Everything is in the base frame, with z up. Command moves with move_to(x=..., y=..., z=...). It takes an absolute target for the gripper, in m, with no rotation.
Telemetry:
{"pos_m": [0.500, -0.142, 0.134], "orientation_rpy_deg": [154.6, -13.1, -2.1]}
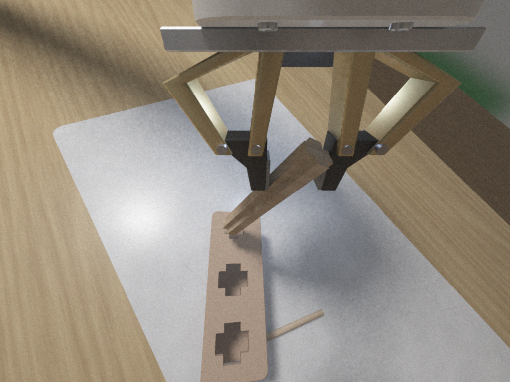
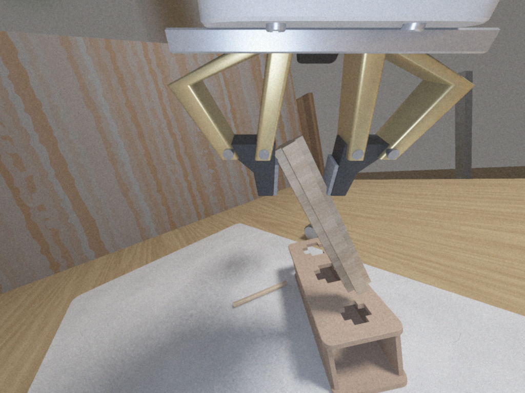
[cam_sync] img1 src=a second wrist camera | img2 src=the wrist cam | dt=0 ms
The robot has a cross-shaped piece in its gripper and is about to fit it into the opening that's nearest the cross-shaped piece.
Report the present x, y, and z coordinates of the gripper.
[0.500, -0.142, 0.134]

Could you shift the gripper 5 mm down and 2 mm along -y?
move_to(x=0.500, y=-0.144, z=0.129)
